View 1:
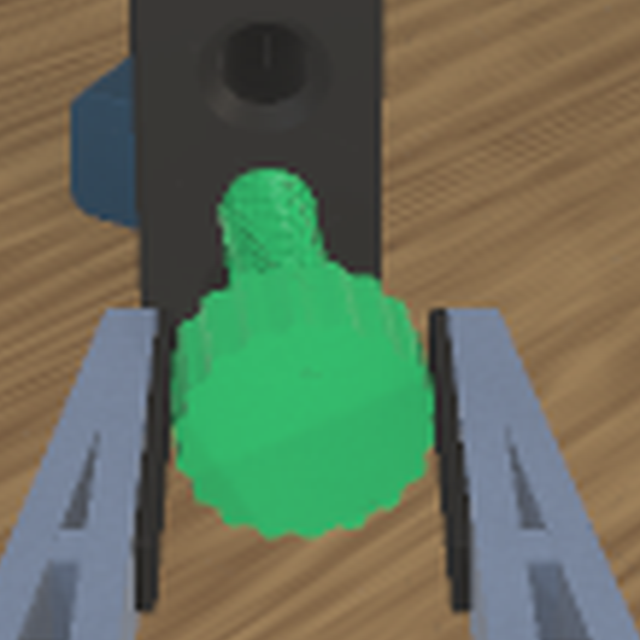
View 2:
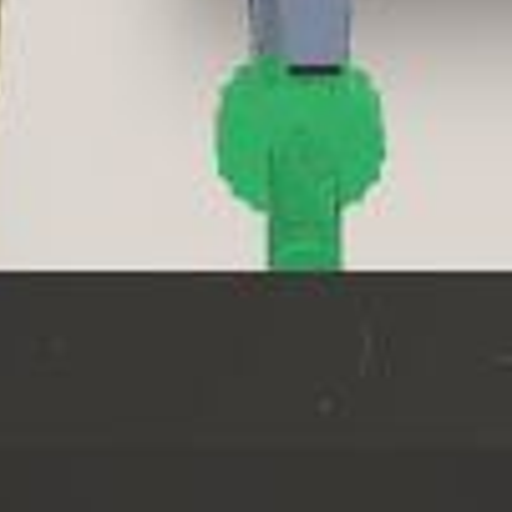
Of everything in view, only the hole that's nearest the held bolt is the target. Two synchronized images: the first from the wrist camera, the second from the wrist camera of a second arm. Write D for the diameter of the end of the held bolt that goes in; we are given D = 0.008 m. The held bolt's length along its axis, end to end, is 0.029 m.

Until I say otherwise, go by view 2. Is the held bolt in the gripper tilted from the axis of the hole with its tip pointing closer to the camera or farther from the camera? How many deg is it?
farther, 6.6°
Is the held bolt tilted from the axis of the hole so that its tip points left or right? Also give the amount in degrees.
right, 0.2°
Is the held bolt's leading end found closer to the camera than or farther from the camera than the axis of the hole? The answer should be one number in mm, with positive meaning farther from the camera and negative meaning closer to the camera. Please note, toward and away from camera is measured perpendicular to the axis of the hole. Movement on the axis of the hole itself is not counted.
-0.5
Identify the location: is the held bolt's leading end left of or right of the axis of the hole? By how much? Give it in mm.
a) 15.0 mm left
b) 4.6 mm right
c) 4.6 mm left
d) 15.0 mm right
c
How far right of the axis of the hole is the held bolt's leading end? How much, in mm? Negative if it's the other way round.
-4.6
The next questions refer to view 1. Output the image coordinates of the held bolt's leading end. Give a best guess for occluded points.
(266, 206)
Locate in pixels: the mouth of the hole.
(264, 73)
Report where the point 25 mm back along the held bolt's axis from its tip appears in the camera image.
(301, 398)
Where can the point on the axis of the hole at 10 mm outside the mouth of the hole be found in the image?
(263, 132)
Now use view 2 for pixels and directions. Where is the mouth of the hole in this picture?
(357, 363)
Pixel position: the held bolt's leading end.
(305, 276)
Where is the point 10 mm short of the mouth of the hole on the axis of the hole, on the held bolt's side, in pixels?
(352, 303)
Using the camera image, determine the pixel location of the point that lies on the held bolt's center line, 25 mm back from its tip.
(299, 134)
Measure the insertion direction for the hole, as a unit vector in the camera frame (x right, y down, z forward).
[0.00, 0.34, -0.94]
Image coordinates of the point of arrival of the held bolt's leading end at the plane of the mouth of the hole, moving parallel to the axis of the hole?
(308, 361)
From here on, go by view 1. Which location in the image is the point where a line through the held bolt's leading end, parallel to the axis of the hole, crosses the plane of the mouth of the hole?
(268, 117)
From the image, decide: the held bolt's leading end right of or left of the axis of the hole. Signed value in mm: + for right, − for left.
0.4
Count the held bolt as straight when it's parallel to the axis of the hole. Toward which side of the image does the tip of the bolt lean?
Left
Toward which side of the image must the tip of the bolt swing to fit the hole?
Right
